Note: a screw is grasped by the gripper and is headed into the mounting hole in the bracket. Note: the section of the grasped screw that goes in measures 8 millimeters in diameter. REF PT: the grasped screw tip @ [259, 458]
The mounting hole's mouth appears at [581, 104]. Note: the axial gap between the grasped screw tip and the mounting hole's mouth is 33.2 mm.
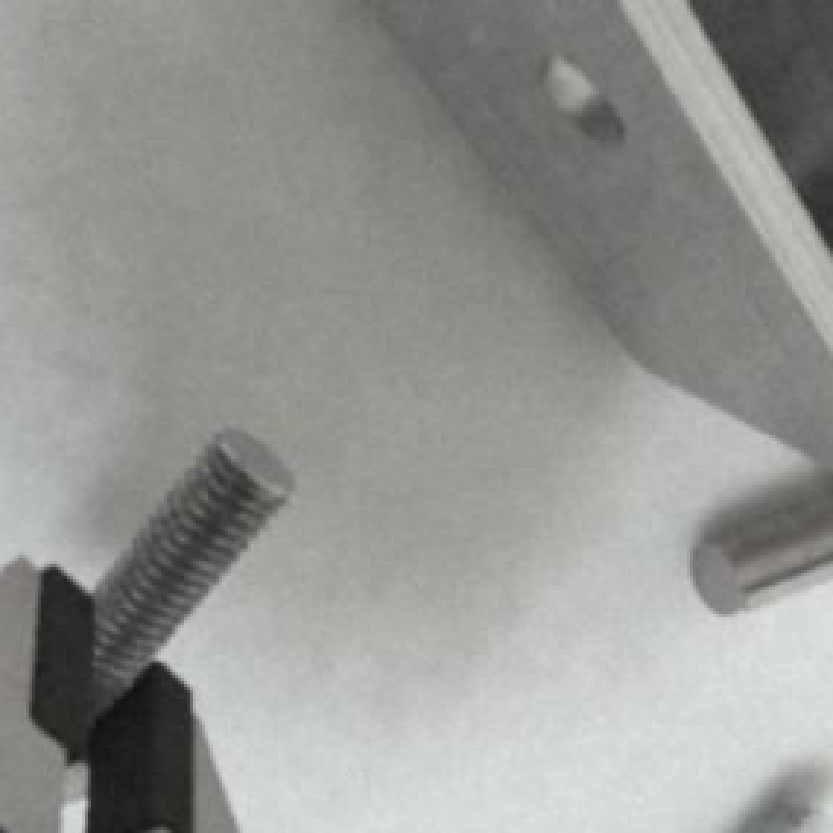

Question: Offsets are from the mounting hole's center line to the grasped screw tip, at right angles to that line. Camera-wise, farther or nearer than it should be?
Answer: Farther
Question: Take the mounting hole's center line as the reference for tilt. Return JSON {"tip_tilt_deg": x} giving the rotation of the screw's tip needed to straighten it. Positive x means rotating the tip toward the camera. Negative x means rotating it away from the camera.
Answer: {"tip_tilt_deg": -15}
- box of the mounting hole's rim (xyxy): [536, 56, 627, 149]
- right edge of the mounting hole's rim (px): [624, 147]
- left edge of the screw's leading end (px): [222, 426]
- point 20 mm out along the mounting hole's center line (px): [378, 324]
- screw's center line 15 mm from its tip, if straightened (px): [132, 595]
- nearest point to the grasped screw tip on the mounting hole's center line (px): [255, 456]
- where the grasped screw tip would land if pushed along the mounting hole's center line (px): [575, 115]
